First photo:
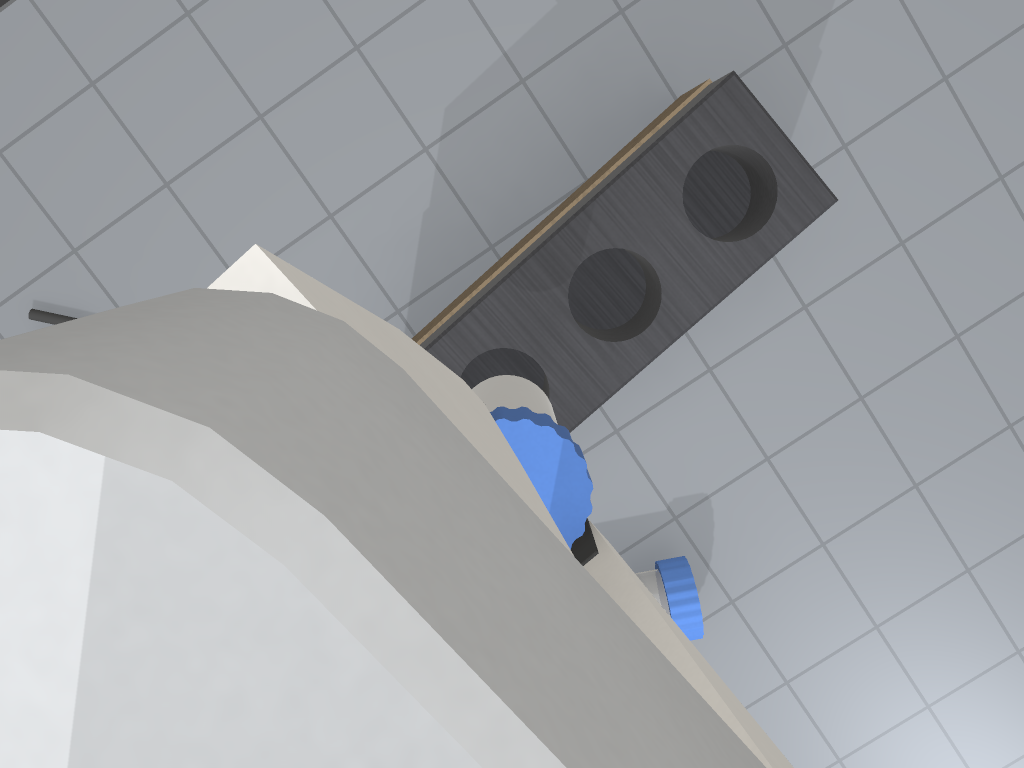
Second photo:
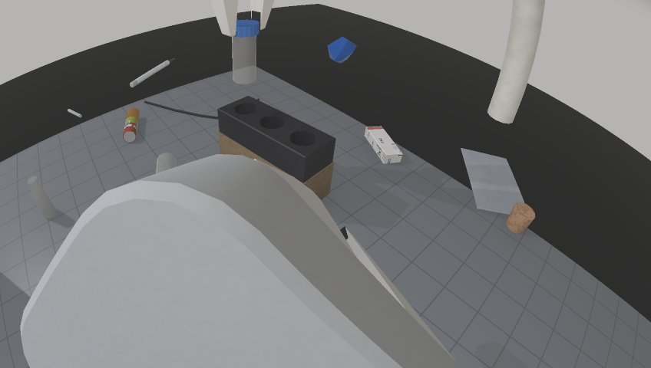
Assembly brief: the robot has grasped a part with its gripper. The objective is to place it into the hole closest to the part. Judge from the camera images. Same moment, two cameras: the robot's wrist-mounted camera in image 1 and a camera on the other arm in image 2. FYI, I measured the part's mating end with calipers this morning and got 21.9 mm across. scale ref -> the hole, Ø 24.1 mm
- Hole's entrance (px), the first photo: (503, 393)
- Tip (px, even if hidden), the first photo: (506, 421)
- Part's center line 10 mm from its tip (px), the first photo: (507, 431)
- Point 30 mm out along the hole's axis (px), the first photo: (505, 418)
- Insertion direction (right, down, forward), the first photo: [-0.02, -0.18, 0.98]
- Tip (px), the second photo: (244, 80)
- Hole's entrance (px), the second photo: (245, 108)
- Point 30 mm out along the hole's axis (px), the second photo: (244, 81)
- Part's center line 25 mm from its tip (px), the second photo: (244, 56)
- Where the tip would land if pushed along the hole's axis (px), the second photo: (245, 108)
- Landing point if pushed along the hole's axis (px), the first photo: (504, 394)
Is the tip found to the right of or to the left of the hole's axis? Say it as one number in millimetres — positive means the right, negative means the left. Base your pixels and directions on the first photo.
0
